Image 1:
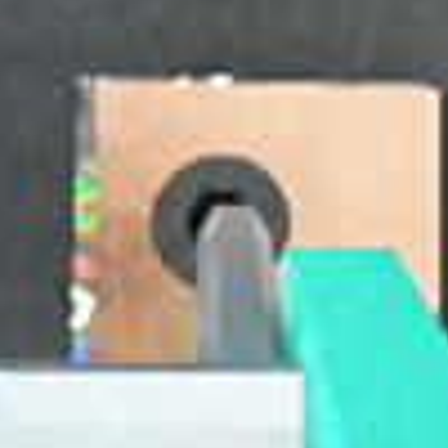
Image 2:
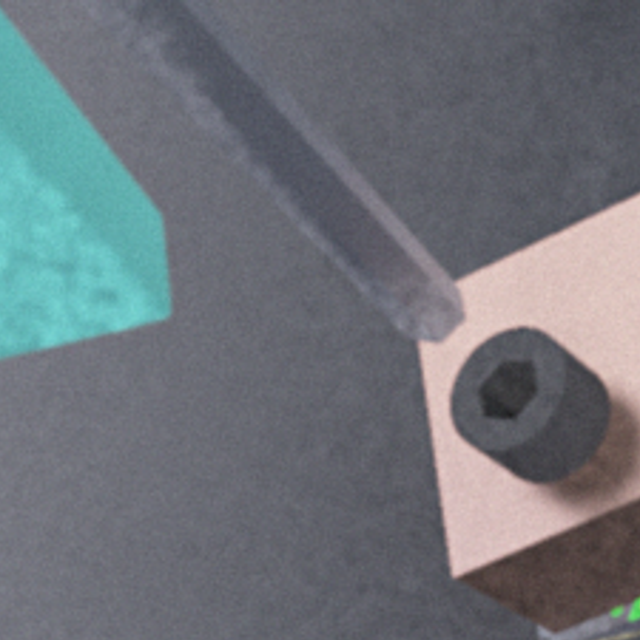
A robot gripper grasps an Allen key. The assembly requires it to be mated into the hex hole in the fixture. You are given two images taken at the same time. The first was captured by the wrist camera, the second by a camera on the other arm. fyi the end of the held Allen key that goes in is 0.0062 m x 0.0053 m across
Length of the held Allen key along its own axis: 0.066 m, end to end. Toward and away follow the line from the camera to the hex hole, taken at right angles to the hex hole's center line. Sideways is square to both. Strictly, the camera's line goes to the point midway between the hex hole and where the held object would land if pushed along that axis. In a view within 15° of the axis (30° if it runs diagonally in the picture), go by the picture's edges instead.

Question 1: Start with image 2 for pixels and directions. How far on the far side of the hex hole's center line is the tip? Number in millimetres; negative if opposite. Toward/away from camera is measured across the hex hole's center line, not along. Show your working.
Tip at (437, 316), hex hole at (506, 387)
Gap along the axis ≈ 11.6 mm
Pushed straight in, it lands at (517, 379)
Its miss has a component of 2.9 px towards the camera
Scale that way ≈ 8.09 px/mm
Offset = 2.9 / 8.09 = 0.4 mm
Final answer: -0.4
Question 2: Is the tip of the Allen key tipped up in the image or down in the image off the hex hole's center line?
Down
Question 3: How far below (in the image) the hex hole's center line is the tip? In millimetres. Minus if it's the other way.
-1.2
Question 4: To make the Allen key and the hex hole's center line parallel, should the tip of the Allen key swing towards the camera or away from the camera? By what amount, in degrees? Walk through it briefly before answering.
If it were straight, the Allen key would be seen about 48° from end-on
It's seen about 41° from end-on
Its rear end leans 48 - 41 = 7° towards the camera, so its tip points away from the camera
Final answer: 7° towards
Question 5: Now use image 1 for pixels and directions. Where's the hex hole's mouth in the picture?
(221, 223)
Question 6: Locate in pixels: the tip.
(234, 235)
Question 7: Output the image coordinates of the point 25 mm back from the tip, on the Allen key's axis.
(238, 290)
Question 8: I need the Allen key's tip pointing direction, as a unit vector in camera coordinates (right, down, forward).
[0.05, -0.04, 1.00]
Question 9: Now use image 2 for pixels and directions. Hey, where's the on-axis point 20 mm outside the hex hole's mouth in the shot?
(360, 276)
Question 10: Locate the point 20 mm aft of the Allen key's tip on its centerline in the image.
(310, 179)
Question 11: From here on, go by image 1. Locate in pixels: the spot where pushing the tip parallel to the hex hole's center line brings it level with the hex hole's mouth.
(226, 236)
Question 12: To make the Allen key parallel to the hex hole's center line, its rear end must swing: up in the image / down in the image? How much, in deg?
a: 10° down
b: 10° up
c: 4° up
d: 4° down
b
